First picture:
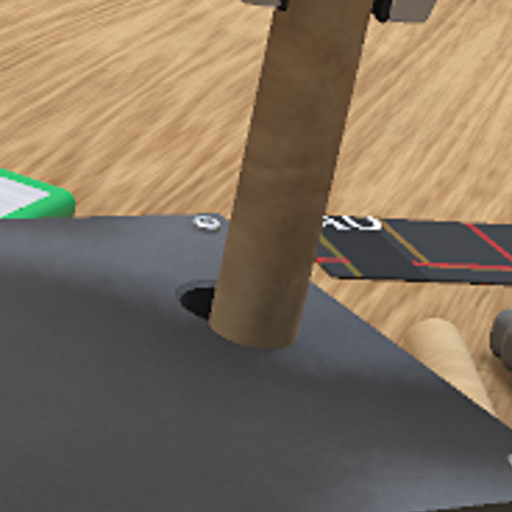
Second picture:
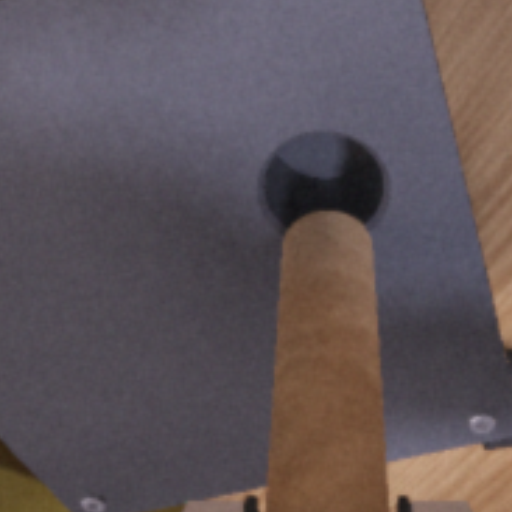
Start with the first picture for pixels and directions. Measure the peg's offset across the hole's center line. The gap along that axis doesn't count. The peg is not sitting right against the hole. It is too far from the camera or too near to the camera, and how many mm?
Too near to the camera, by 7.3 mm.
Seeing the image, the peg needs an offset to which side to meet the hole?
The left
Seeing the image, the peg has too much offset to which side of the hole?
The right
